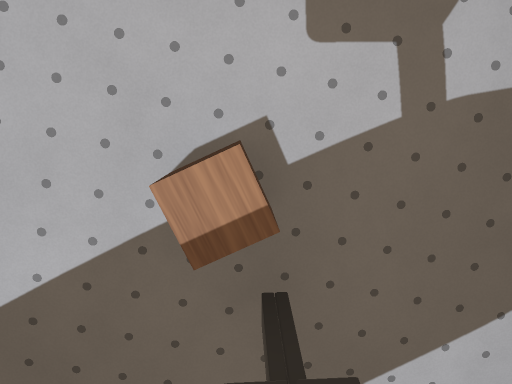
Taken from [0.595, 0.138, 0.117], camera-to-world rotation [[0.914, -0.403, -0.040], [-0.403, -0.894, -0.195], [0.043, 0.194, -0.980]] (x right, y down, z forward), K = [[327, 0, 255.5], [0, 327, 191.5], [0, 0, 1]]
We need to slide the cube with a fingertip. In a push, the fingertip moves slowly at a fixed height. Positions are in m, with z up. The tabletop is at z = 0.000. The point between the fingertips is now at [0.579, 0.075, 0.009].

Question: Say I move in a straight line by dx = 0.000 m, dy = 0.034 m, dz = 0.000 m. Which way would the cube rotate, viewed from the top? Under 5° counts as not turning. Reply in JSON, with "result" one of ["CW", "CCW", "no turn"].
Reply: {"result": "no turn"}

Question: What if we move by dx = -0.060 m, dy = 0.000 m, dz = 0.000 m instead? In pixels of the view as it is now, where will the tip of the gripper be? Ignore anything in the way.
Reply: [124, 370]
